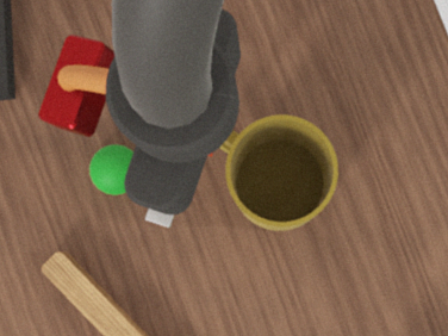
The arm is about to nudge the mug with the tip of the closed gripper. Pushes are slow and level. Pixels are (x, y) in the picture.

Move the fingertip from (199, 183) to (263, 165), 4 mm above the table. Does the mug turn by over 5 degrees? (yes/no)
yes
